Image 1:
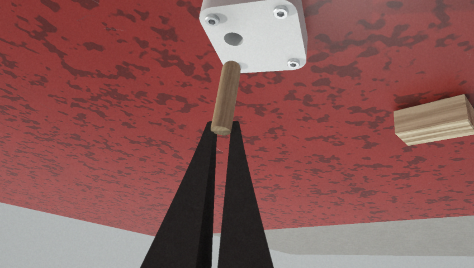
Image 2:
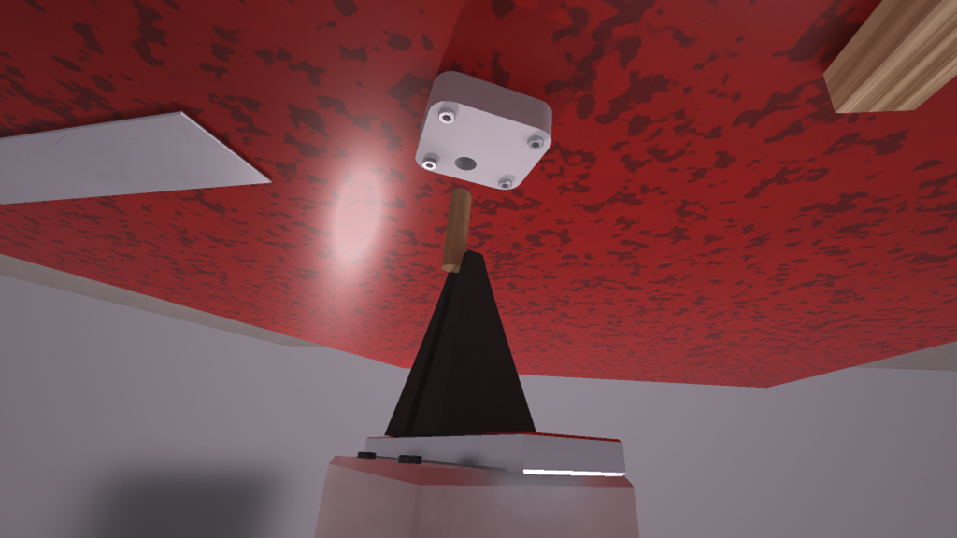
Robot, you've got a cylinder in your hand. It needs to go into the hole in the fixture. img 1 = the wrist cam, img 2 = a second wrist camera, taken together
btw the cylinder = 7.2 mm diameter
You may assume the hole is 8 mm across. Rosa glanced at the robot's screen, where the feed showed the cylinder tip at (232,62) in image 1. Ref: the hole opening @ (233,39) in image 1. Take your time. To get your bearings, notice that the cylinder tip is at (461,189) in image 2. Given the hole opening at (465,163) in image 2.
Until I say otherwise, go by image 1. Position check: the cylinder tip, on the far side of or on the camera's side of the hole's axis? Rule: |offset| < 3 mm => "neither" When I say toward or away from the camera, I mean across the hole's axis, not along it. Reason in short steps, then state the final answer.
Image 1: tip at (232,62), hole at (233,39)
Image 2: tip at (461,189), hole at (465,163)
Let g be the gap along the axis, d the offset away from image 1's camera, and s the offset to the right in image 1
s ≈ 1.2 mm
In image 1 it looks 8.5 mm out along the axis: 0.77 g + 0.63 d = 8.5
In image 2 it looks -0.2 mm across the axis (right is positive): 0.8 d + 0.59 s = -0.2
Solving: g = 12.0 mm, d = -1.1 mm
Final answer: neither

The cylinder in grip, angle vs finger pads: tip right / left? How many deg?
Right, 5 deg

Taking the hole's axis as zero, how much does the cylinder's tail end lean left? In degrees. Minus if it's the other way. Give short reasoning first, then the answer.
Tip at (232,62)
20 mm back along its center line: (224,107)
If it were straight, that would be at (224,107)
The difference has a component of 0.0 px left
At about 2.78 px/mm, that's 0.0 / 2.78 = 0.0 mm
Its tail end leans asin(0.0 / 20) = 0° that way
Final answer: 0
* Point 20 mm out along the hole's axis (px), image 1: (226,81)
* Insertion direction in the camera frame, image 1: [0.14, -0.90, 0.41]
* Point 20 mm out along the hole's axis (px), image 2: (459,212)
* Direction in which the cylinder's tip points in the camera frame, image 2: [0.08, -0.93, 0.35]
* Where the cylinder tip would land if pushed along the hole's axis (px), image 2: (465,161)
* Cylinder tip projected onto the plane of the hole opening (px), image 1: (236,38)

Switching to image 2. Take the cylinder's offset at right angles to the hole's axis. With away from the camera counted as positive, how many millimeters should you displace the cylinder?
1.7 mm
